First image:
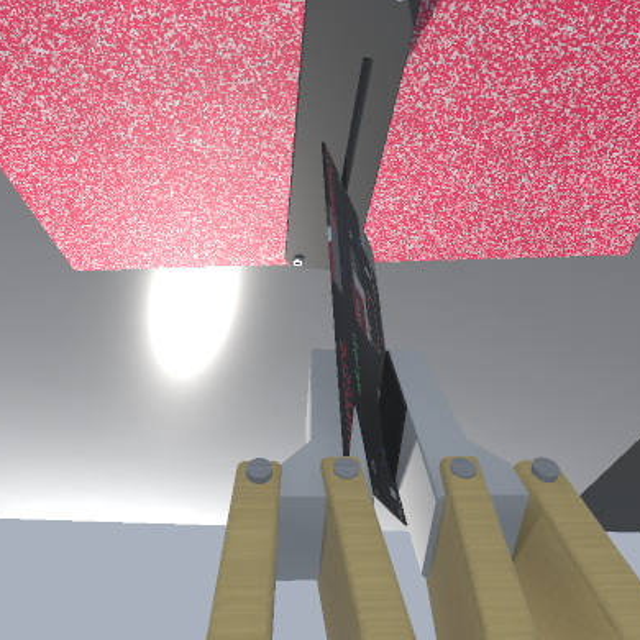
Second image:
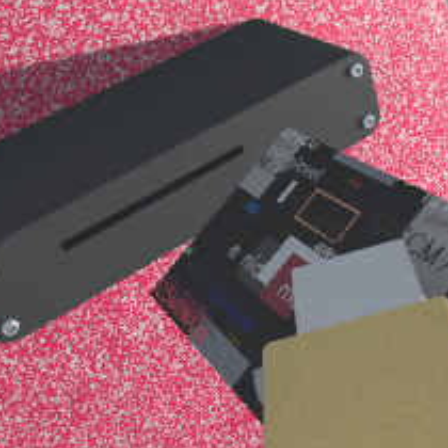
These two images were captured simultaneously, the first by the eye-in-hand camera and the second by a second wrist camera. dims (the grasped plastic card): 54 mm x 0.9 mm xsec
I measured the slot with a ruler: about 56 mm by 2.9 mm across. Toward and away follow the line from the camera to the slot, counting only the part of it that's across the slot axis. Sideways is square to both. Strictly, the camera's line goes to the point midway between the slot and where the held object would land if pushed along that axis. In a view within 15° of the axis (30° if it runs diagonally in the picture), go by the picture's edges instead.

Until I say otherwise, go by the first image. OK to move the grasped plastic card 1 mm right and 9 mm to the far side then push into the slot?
No. That move goes the wrong way. Swing the grasped plastic card's tail end 4.0° left, pivoting on its tip. Roll it 23.8° clockwise, as seen from its tail end. Shift the grasped plastic card 1 mm right and 9 mm to the near side. Then slide it straight in.
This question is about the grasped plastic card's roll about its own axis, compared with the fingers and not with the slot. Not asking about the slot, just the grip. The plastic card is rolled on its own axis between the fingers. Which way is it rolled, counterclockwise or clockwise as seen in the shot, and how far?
Counterclockwise, 23.8°
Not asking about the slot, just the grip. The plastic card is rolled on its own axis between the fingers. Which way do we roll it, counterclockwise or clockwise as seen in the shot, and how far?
Clockwise, 23.8°
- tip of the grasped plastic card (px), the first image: (350, 202)
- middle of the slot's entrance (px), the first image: (353, 134)
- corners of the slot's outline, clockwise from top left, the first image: (363, 57), (373, 58), (346, 194), (338, 193)
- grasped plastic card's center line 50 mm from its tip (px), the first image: (365, 351)
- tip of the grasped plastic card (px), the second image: (220, 209)
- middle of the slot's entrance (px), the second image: (157, 195)
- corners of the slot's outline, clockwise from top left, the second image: (59, 243), (241, 143), (244, 152), (64, 252)
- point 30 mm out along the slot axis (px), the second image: (206, 241)
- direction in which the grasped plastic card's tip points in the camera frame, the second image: [-0.50, -0.23, 0.84]
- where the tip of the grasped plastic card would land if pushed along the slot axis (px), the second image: (185, 180)
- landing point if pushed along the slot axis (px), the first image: (349, 154)
